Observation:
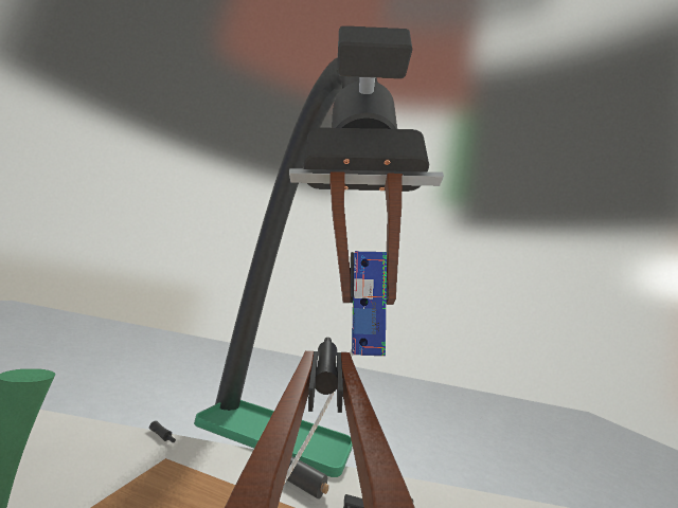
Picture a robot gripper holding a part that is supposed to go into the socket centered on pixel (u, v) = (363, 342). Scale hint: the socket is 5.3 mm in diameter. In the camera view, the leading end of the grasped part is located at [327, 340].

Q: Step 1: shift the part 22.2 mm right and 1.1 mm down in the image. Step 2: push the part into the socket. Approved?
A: No. Swing the part's back end 14 deg up in the image, pivoting on its tip. Then make that move, and slide it straight in.
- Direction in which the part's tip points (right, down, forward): [0.00, -0.11, 0.99]
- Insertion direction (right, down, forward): [0.02, 0.13, 0.99]
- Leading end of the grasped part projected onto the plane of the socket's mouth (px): [327, 340]
